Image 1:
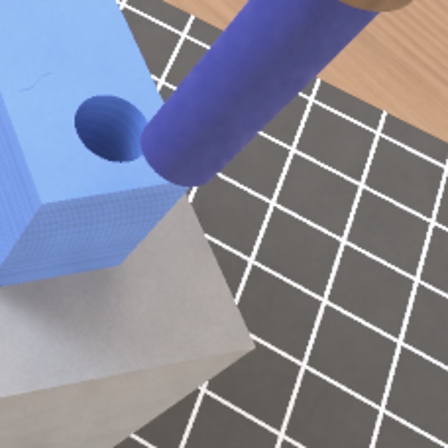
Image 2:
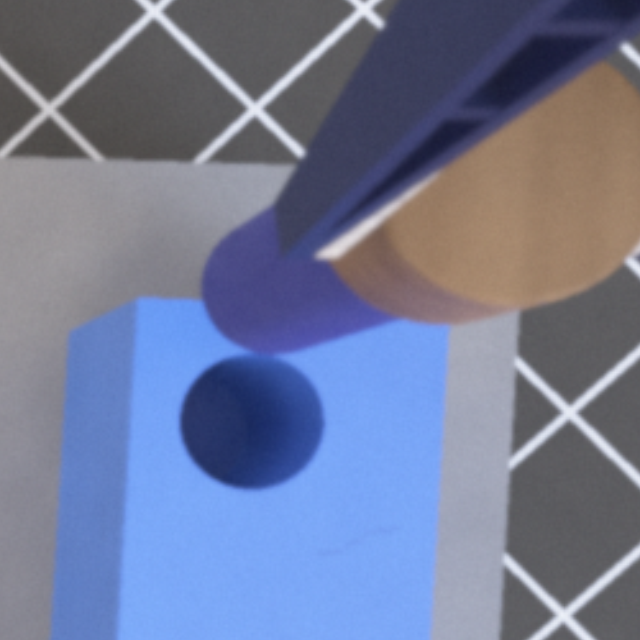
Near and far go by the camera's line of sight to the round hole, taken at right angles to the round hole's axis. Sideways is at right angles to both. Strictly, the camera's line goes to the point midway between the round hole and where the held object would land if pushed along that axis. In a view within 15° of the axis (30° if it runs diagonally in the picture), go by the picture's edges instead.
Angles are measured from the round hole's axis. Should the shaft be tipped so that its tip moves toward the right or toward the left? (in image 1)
Its tip should move toward the right.

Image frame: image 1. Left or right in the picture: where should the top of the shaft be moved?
Left

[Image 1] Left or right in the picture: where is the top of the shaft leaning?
Right

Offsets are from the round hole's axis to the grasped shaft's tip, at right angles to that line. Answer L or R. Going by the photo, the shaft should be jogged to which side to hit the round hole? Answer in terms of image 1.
L

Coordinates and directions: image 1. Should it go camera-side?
No.

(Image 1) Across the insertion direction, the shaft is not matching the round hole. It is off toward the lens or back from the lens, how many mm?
Toward the lens, 7.4 mm.

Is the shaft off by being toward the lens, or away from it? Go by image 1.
Toward the lens, 7.4 mm.

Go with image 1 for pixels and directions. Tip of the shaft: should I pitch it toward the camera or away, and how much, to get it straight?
Away, 2°

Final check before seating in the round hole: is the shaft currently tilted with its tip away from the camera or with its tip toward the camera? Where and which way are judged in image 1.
It is tilted with its tip 2° toward the camera.
